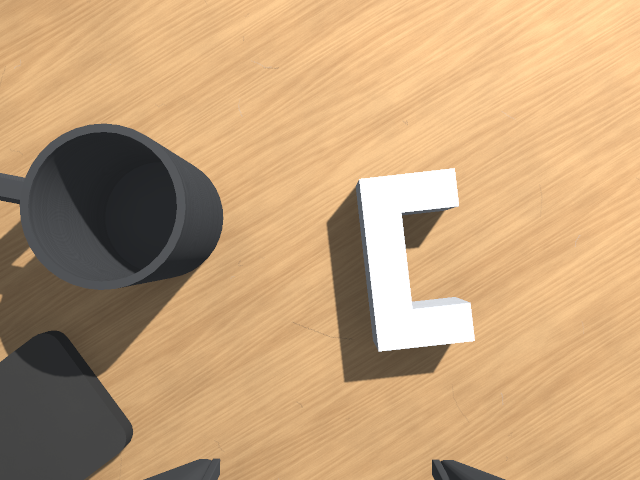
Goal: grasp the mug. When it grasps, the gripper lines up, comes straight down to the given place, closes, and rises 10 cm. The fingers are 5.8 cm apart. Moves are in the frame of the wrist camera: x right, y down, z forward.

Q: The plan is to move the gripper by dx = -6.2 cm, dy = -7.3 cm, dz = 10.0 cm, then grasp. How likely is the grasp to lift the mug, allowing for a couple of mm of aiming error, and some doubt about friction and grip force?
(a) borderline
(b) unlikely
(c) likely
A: c

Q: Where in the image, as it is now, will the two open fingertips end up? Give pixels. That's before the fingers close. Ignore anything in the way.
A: [132, 216] and [253, 216]

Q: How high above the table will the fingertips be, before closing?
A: 4.3 cm
